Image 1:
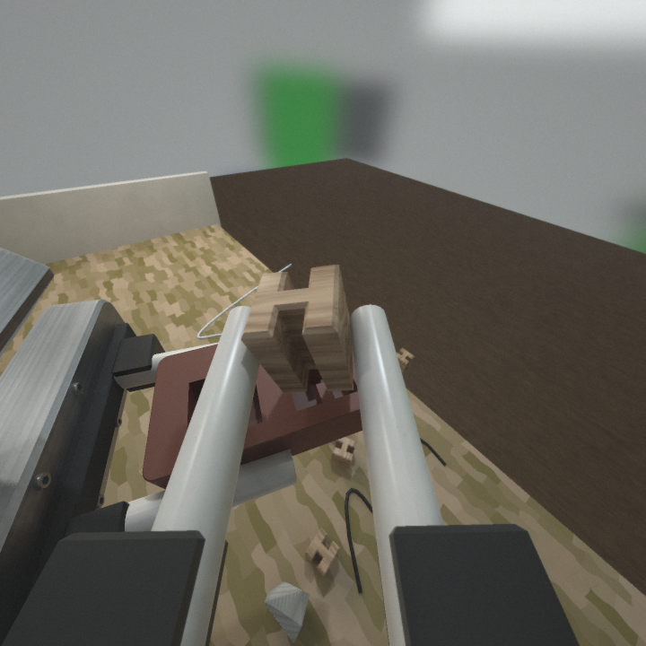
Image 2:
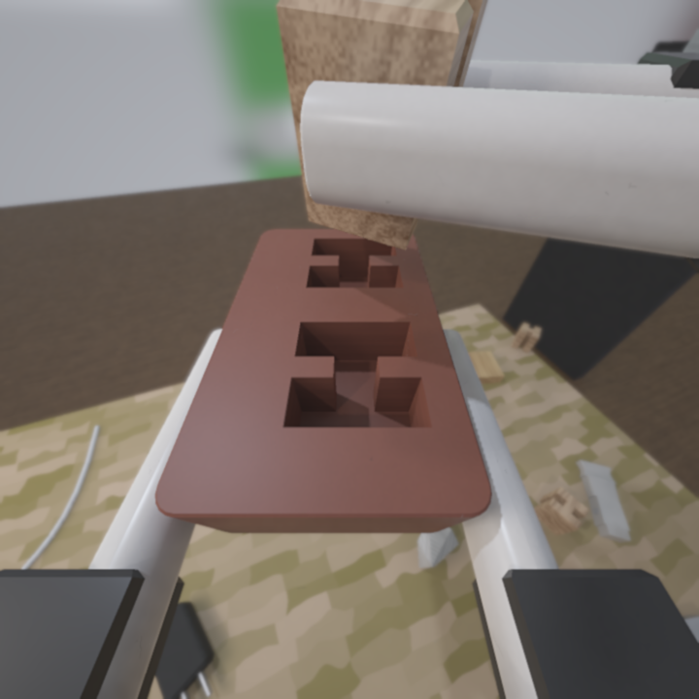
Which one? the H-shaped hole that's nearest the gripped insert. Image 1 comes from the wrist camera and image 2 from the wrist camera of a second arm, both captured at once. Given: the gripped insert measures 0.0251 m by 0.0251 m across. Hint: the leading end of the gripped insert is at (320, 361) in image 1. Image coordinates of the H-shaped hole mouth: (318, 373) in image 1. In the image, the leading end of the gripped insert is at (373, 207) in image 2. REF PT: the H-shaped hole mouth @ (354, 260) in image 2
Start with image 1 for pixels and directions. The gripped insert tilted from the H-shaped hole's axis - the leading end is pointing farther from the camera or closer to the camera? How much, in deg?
farther, 4°

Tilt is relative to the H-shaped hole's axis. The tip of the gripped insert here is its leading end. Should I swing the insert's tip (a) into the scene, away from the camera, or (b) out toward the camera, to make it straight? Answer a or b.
b

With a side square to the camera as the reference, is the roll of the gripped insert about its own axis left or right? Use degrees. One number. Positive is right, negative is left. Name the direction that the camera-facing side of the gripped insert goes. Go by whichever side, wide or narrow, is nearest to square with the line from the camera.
-24

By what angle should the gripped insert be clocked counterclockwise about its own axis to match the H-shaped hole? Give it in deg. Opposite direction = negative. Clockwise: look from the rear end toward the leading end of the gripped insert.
23

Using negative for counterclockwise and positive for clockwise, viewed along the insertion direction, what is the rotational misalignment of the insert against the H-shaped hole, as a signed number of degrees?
+23°

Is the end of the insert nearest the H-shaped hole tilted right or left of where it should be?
right

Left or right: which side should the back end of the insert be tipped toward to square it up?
Right

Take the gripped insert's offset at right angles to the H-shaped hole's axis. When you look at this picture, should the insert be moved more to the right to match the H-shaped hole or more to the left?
left

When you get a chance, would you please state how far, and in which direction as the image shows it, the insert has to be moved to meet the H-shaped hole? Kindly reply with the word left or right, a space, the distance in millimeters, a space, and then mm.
left 0.9 mm

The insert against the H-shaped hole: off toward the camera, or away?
toward the camera

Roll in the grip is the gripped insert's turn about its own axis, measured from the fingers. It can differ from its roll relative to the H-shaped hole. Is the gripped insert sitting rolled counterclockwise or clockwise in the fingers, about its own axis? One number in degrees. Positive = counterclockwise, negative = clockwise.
-4
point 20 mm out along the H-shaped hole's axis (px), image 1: (317, 345)
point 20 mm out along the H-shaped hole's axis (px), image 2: (355, 190)
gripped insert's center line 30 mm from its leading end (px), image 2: (389, 37)
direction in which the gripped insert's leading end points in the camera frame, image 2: [0.00, 0.44, 0.90]
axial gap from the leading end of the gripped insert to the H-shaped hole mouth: 15.9 mm
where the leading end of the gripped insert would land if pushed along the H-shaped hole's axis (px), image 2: (369, 261)
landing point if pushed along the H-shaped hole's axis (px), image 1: (320, 383)
